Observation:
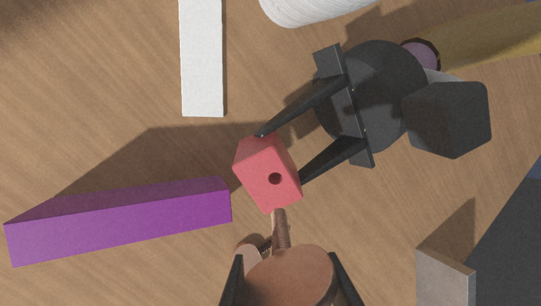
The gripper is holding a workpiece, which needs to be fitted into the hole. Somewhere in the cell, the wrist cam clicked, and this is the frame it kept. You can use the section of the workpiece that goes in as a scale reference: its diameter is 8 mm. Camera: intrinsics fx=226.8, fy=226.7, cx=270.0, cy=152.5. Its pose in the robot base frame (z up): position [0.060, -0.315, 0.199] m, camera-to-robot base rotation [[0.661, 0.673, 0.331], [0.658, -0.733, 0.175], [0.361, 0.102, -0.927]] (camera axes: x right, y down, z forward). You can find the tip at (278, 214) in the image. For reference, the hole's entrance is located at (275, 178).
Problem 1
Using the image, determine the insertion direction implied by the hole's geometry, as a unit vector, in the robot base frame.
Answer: [0.00, 0.46, -0.89]
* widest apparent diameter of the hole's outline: 15 px
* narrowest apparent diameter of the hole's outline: 12 px
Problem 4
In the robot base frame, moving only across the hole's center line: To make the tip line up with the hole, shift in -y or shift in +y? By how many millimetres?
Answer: +y, 1 mm
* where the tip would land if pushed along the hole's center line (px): (276, 182)
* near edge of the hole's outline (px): (274, 172)
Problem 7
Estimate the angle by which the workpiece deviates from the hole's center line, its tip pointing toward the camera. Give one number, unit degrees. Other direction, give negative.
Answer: -6
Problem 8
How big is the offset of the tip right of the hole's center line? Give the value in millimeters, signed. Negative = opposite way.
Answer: 1
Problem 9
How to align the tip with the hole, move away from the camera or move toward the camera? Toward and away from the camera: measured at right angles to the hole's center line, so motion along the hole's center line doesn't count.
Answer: toward
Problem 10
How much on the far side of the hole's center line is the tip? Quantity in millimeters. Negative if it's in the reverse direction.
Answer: 3
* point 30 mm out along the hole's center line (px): (277, 212)
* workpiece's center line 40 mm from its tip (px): (284, 288)
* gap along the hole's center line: 29 mm
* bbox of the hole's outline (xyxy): [268, 172, 282, 184]
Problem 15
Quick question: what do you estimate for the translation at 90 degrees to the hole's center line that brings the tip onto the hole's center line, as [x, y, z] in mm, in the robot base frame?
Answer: [-2.4, 1.0, 0.5]
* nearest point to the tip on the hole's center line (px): (277, 210)
